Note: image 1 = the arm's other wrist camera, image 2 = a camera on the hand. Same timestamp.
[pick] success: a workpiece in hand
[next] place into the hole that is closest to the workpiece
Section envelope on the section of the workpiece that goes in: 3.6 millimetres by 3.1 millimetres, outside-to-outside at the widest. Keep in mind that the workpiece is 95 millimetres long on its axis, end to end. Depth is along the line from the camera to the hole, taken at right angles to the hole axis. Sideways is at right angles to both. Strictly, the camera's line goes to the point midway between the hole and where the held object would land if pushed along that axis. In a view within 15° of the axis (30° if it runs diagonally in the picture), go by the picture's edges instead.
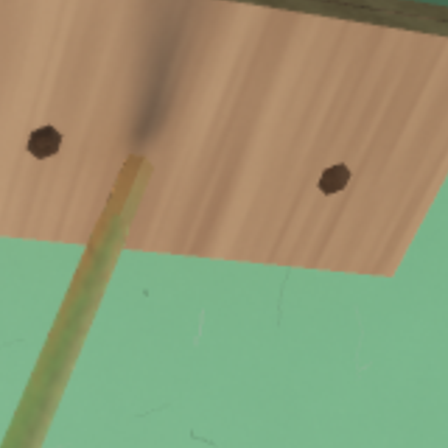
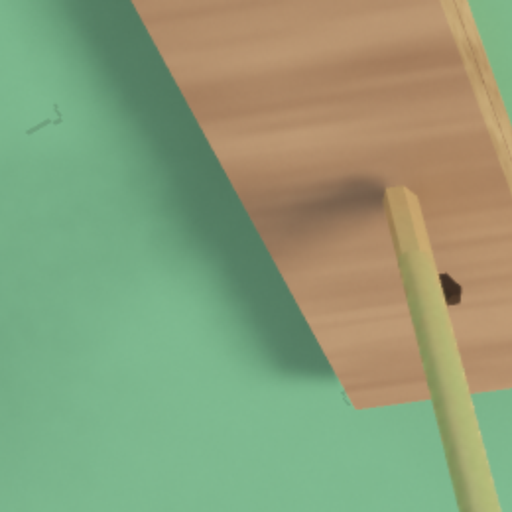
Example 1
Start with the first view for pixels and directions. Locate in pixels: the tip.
(138, 165)

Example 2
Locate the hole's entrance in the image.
(44, 142)

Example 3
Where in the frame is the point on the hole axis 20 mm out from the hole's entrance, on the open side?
(90, 252)

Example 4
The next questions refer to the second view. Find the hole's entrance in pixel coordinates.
(444, 289)

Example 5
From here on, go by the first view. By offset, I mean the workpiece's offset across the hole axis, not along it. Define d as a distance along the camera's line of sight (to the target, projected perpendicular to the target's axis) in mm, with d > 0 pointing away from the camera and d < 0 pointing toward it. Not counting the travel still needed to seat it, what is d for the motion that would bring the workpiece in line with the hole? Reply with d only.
-7

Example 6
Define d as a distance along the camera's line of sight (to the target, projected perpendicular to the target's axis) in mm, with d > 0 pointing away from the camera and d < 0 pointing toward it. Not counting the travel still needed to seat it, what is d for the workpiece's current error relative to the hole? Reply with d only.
7

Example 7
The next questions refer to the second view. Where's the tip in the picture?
(399, 198)

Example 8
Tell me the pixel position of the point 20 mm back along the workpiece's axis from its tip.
(435, 335)

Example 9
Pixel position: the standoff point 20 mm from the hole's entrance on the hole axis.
(387, 360)

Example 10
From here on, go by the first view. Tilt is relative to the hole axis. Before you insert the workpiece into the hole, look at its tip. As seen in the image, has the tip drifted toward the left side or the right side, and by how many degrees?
The right side, 30 degrees

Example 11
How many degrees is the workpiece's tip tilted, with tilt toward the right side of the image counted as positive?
30°

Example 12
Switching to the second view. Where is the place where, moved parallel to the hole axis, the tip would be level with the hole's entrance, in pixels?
(405, 193)

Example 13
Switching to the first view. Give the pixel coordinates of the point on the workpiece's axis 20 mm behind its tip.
(84, 293)

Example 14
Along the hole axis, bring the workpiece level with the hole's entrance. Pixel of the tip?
(134, 156)

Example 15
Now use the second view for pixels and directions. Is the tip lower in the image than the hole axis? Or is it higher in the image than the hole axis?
Higher

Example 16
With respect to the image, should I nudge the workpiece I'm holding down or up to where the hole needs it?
down
